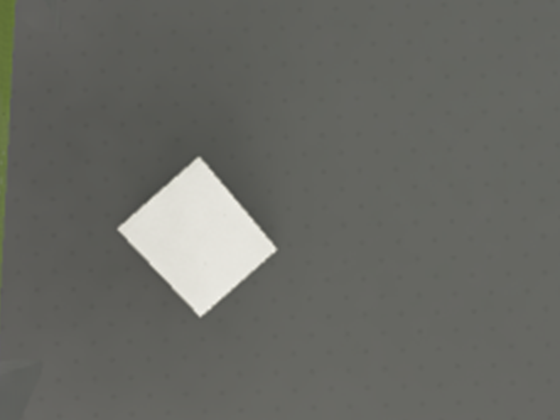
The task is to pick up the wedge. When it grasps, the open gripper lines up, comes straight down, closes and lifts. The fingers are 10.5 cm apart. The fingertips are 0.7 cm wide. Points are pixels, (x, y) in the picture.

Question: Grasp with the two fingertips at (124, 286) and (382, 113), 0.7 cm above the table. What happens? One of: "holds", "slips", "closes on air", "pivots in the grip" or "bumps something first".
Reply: holds
